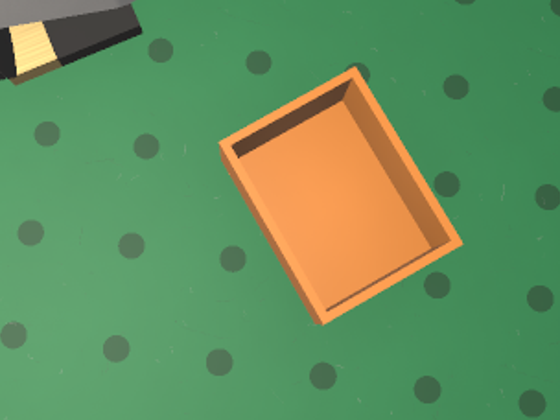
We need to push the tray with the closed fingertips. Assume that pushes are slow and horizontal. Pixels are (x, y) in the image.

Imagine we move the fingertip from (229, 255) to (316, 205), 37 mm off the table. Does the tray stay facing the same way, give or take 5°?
Yes.
